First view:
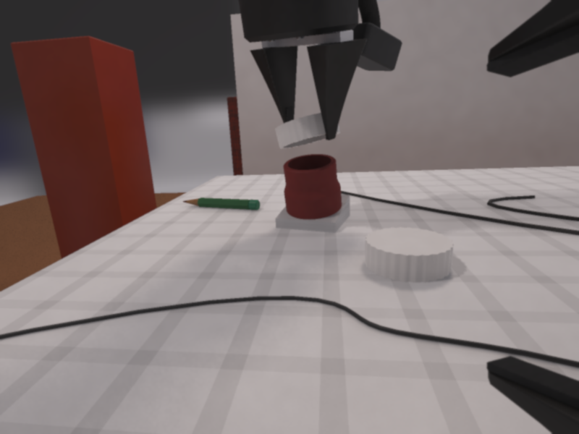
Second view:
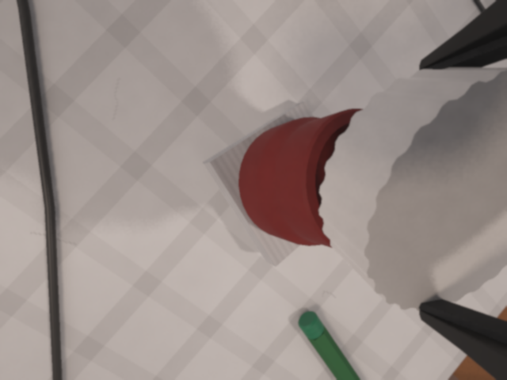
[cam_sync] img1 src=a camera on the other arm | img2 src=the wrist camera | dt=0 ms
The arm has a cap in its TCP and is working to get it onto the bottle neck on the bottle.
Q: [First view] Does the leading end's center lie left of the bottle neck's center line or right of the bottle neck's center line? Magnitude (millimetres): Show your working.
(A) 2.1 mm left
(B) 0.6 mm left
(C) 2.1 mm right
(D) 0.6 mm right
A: Leading end at (309, 140), bottle neck at (309, 162)
Gap along the axis ≈ 17.2 mm
Pushed straight on, it lands at (311, 161)
Its miss has a component of 2.6 px right
Scale that way ≈ 1.23 px/mm
Offset = 2.6 / 1.23 = 2.1 mm
Answer: C
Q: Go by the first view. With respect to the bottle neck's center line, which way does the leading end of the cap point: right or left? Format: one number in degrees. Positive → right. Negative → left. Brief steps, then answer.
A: Leading end at (309, 140)
10 mm back along its center line: (306, 128)
If it were straight, that would be at (308, 128)
The difference has a component of 1.8 px left
At about 1.27 px/mm, that's 1.8 / 1.27 = 1.4 mm
Its rear end leans asin(1.4 / 10) = 8° that way, so its leading end points right
Answer: 8
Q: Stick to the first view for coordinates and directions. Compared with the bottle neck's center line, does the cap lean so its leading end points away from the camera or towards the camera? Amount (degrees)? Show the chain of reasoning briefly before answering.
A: If it were straight, the cap would be seen about 75° from end-on
It's seen about 95° from end-on
Its rear end leans 95 - 75 = 20° away from the camera, so its leading end points towards the camera
Answer: towards, 20°
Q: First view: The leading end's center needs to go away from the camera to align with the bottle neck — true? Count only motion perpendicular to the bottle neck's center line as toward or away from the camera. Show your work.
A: The first view: leading end at (309, 140), bottle neck at (309, 162)
The second view: leading end at (411, 180), bottle neck at (363, 181)
Let g be the gap along the axis, d the offset away from the first view's camera, and s the offset to the right in the first view
s ≈ 2.1 mm
In the first view it looks 16.8 mm out along the axis: 0.95 g + 0.32 d = 16.8
In the second view it looks 0.0 mm across the axis (down is positive): 0.79 d - 0.61 s = 0.0
Solving: g = 17.1 mm, d = 1.6 mm
Answer: no
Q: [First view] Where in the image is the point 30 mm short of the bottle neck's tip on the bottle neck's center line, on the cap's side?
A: (305, 125)
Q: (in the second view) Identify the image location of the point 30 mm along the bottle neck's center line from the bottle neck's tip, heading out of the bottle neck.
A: (479, 179)
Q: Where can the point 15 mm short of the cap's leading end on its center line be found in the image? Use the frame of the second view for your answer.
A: (473, 208)
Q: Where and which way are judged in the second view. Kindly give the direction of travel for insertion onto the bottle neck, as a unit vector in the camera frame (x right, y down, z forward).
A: [-0.42, -0.02, 0.91]
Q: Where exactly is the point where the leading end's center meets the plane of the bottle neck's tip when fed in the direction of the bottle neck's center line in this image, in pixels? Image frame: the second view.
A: (357, 181)
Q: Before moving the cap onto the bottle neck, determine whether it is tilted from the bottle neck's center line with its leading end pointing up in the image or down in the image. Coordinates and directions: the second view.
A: up
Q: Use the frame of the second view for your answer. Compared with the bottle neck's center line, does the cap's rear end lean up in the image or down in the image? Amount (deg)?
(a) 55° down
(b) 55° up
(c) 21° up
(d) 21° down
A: d
